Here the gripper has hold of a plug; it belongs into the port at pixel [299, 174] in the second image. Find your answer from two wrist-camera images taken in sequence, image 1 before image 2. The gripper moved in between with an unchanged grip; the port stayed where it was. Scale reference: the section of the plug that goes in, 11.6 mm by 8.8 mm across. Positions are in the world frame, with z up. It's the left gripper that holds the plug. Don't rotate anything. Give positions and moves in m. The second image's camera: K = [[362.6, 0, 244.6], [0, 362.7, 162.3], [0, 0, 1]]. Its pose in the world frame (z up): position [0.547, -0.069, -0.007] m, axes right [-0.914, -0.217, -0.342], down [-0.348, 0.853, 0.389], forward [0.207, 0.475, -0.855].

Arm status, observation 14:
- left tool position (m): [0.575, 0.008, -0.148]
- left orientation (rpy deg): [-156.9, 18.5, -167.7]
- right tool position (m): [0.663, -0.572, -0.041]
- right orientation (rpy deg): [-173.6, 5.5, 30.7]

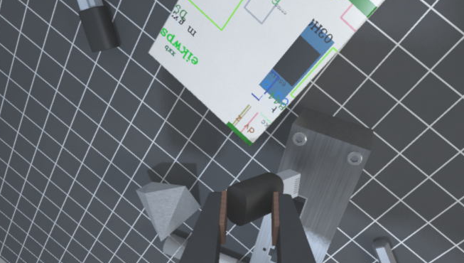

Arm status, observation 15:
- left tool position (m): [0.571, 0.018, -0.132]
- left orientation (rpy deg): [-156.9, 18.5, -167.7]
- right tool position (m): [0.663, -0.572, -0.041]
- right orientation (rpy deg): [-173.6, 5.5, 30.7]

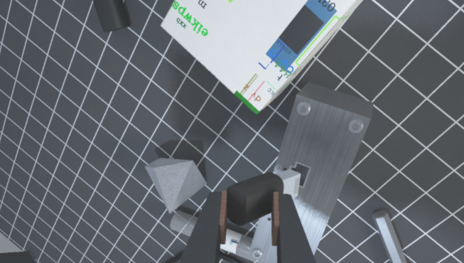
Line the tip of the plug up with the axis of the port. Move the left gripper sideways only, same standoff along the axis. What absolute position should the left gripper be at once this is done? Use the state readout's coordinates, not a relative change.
[0.571, 0.027, -0.132]
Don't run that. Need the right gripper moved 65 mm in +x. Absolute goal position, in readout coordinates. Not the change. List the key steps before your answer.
Now at [0.663, -0.572, -0.041]
Move by [0.065, 0.000, 0.000]
x: 0.663 + 0.065 = 0.728
y: -0.572 + 0.000 = -0.572
z: -0.041 + 0.000 = -0.041
Answer: [0.728, -0.572, -0.041]
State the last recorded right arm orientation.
[-173.6, 5.5, 30.7]
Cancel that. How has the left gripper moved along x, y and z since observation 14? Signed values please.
[-0.004, 0.010, 0.016]
